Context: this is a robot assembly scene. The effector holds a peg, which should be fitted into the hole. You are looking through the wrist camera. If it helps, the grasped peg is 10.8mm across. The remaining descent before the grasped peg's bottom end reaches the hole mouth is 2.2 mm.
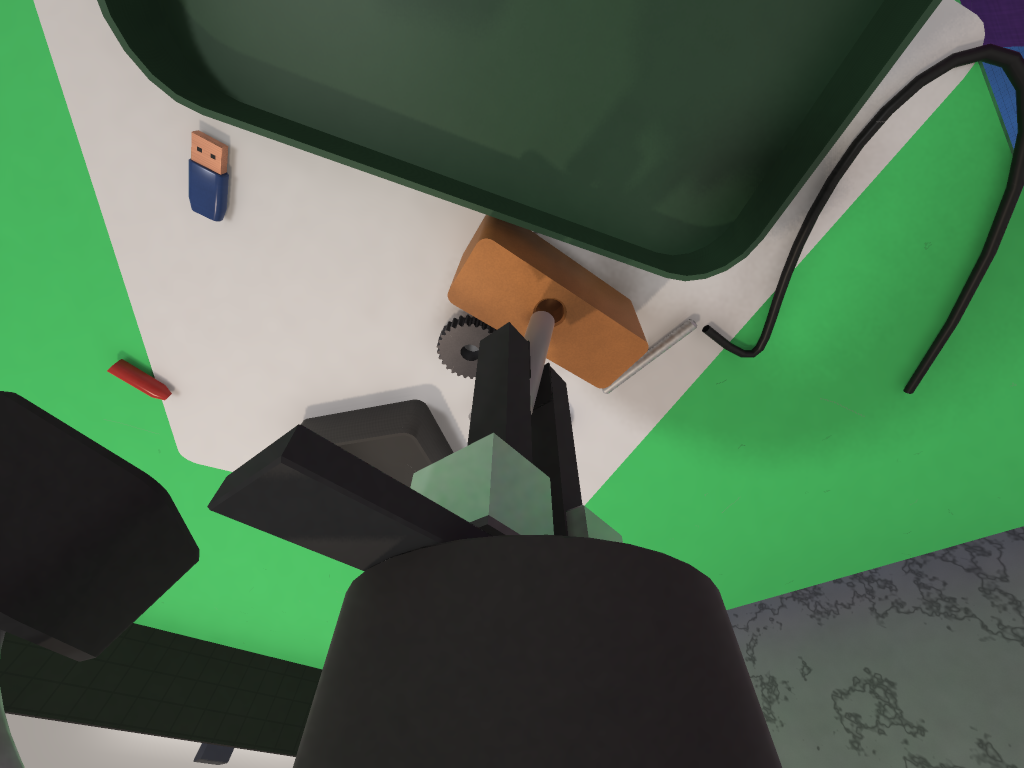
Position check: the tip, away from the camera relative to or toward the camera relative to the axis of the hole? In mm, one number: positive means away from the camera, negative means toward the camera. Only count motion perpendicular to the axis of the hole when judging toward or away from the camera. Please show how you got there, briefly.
Tip at (542, 320), hole at (549, 313)
Gap along the axis ≈ 2.2 mm
Pushed straight in, it lands at (542, 318)
Its miss has a component of 5.0 px away from the camera
Scale that way ≈ 2.02 px/mm
Offset = 5.0 / 2.02 = 2.5 mm
Answer: 2.5

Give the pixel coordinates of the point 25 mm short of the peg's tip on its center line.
(532, 356)

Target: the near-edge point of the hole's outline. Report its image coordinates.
(549, 300)

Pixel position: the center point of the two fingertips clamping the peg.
(525, 360)

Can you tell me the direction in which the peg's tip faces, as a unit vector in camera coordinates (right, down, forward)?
[0.22, -0.67, 0.71]
